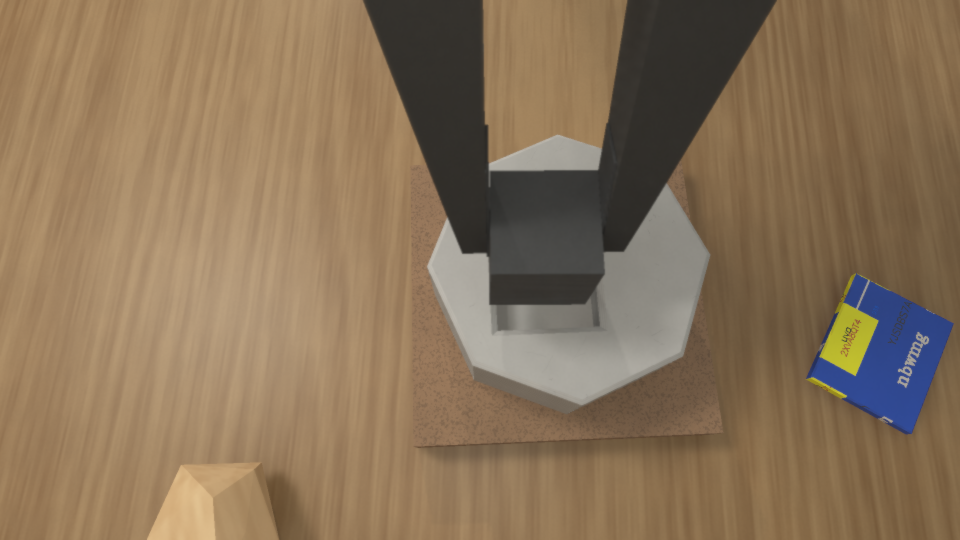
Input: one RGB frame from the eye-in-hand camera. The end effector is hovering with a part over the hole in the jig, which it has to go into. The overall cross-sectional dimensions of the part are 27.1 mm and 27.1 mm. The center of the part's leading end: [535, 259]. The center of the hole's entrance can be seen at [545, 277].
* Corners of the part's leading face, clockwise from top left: [488, 216], [580, 215], [585, 304], [489, 305]
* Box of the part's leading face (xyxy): [488, 215, 585, 305]
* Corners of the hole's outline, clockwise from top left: [492, 232], [591, 228], [601, 325], [497, 329]
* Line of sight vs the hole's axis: 18°
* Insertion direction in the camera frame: [0.00, 0.30, 0.95]
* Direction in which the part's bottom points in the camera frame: [0.00, 0.30, 0.95]
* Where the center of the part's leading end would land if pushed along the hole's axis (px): [533, 268]
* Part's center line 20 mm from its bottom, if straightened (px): [542, 235]

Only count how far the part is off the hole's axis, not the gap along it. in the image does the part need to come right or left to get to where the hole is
right

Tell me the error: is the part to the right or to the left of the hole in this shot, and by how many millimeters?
To the left, 4.4 millimeters

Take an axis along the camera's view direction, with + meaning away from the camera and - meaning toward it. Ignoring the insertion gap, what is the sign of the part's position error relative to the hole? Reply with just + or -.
+

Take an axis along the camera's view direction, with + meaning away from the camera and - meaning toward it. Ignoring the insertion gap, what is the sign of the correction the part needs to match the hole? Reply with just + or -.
-

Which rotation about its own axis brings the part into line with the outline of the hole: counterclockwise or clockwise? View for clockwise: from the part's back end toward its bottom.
Counterclockwise

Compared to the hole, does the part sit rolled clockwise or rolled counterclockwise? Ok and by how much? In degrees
2° clockwise
